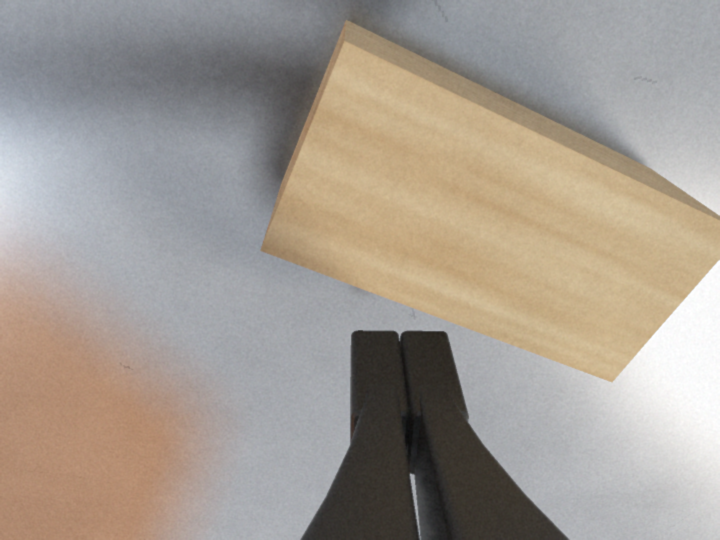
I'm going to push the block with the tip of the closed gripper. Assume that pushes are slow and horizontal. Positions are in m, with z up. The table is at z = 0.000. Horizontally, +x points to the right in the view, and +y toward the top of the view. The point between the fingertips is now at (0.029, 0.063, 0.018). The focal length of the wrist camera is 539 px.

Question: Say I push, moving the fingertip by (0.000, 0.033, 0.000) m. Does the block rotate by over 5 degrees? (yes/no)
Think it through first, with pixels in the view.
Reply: The push goes from (397, 359) to (402, 204).
In the view, it goes mostly up.
The center of mass is at (481, 204). Projected to the push's height, it's at (486, 213).
The push's line passes left of the center of mass.
Pushing up, left of the center of mass, turns it clockwise.
Answer: yes

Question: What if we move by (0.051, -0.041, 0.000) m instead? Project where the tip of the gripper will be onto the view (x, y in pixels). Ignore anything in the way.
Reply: (607, 493)

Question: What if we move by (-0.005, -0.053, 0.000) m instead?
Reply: (369, 529)

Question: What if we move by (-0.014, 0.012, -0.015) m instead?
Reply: (327, 269)

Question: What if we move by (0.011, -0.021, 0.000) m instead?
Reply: (445, 436)
